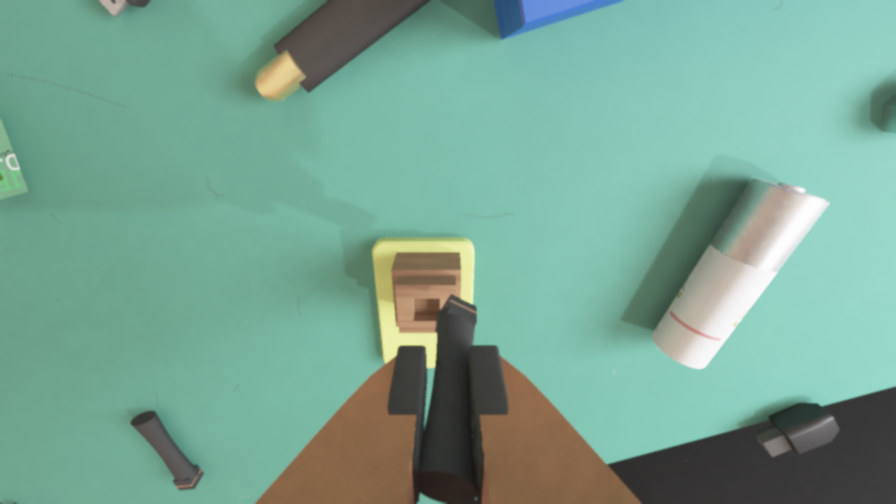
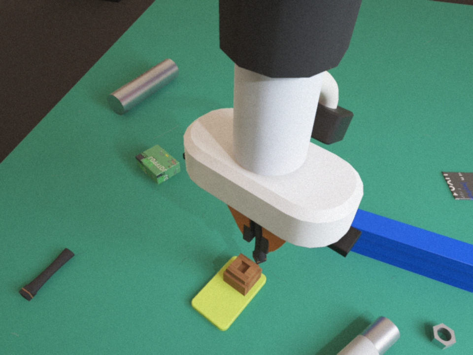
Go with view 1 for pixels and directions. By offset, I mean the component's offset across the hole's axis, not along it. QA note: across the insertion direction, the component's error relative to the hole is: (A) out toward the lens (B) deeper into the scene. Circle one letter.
A
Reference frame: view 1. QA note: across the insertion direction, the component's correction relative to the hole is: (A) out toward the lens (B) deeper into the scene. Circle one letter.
B
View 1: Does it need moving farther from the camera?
Yes.
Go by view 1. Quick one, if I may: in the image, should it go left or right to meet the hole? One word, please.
left
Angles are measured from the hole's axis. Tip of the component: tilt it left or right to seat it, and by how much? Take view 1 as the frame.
Left by 4°
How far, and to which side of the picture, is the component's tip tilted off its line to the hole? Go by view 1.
4° to the right
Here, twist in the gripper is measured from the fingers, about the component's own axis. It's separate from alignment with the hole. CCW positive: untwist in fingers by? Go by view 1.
+28°
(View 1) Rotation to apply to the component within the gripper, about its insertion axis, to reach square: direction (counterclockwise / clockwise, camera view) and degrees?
counterclockwise, 28°
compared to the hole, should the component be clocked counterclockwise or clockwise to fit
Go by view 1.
counterclockwise
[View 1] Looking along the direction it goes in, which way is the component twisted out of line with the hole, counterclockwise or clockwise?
It's twisted 28° clockwise out of line.
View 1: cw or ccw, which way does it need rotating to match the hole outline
ccw
